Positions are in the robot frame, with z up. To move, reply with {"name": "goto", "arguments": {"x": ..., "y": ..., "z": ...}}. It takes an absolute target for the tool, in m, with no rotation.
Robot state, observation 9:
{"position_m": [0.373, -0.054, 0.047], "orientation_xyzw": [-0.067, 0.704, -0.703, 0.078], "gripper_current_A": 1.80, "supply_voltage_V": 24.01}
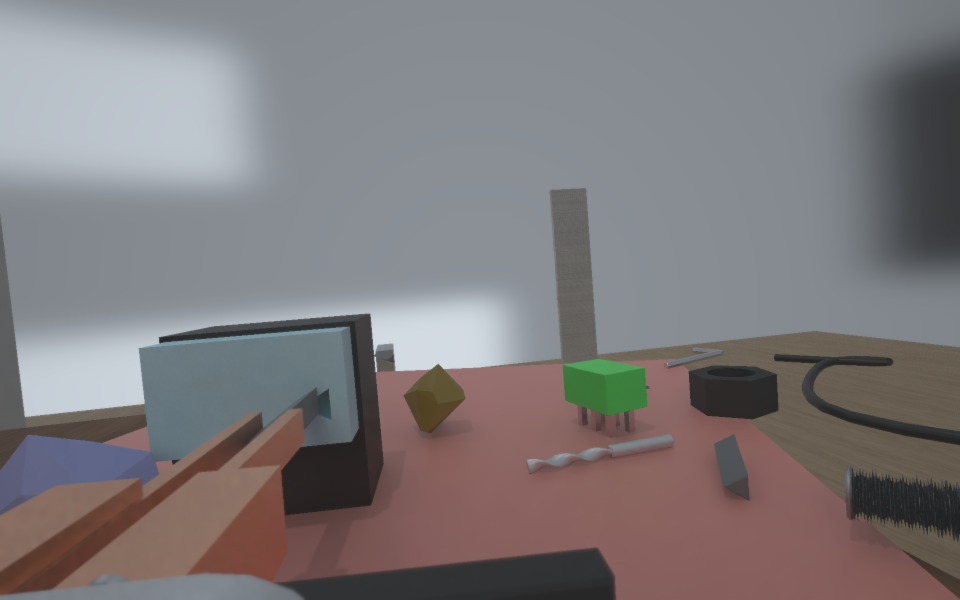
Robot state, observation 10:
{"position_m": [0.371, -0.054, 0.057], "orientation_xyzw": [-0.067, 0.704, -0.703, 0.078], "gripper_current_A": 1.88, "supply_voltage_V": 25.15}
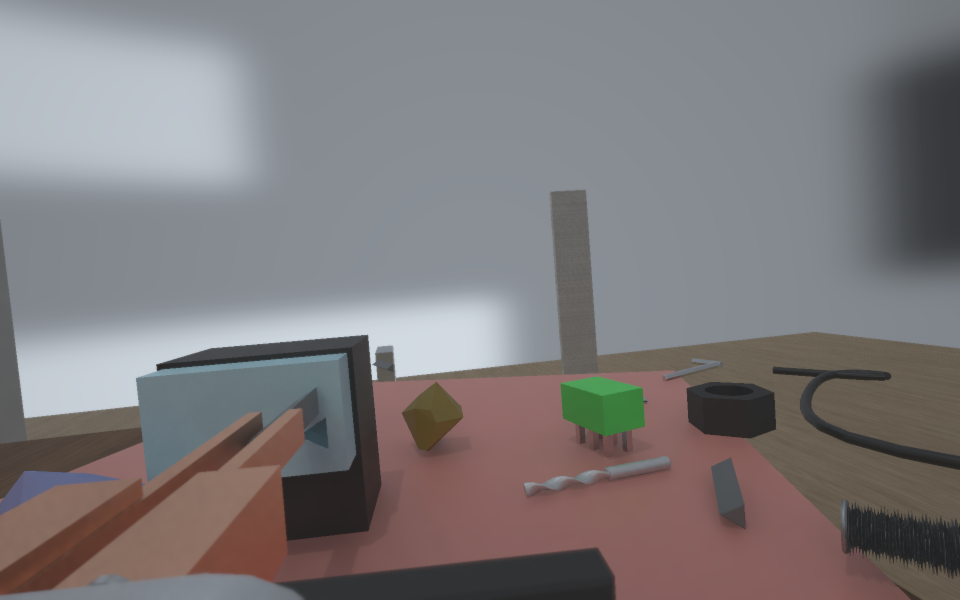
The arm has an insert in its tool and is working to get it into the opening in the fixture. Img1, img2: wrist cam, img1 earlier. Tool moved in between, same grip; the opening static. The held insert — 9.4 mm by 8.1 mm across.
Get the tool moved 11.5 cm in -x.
{"name": "goto", "arguments": {"x": 0.256, "y": -0.054, "z": 0.057}}
